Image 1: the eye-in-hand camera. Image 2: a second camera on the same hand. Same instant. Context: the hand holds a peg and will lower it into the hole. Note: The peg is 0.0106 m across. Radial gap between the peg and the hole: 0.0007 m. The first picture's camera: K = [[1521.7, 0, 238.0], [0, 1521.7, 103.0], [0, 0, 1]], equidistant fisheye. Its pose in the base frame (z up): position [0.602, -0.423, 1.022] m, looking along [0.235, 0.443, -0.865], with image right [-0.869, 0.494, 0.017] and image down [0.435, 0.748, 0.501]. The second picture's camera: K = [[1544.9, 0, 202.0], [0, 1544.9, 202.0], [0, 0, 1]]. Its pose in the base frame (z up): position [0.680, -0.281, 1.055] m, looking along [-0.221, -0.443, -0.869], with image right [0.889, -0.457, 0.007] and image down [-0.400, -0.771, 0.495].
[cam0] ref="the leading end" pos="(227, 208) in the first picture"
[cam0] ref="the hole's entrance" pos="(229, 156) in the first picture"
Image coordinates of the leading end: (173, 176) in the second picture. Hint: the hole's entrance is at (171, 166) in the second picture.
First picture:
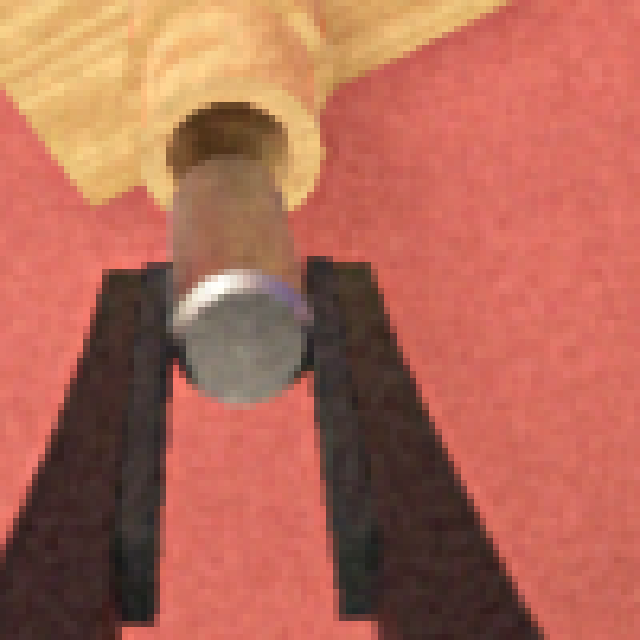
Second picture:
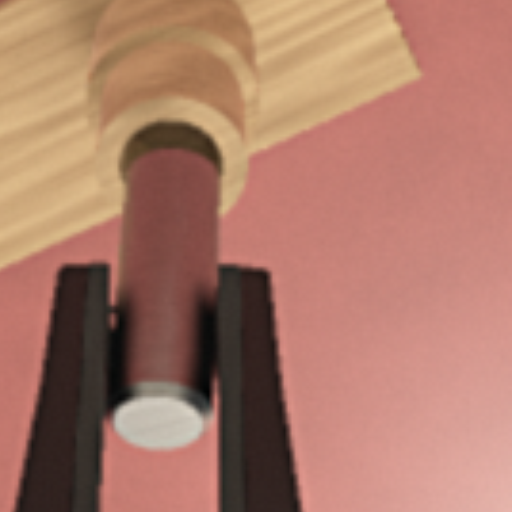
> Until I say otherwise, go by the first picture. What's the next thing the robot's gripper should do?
Tilt the peg's tail end 17 degrees further from the camera, pivoting on its leading end. Shift the peg 2 mm nearer to the camera. Then push it straight in.
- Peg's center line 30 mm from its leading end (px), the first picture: (242, 328)
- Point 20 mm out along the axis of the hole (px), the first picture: (232, 281)
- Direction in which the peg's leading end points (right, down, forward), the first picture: [-0.04, -0.23, 0.97]
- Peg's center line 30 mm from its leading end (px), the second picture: (159, 395)
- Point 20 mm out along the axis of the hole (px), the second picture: (169, 258)
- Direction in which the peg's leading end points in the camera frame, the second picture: [0.03, -0.72, 0.69]
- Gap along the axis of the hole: 6 mm
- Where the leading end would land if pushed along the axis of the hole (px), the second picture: (174, 151)
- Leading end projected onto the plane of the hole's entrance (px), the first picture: (226, 173)

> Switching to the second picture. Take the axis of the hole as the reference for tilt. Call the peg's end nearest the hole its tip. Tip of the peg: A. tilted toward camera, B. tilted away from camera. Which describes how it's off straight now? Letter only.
A
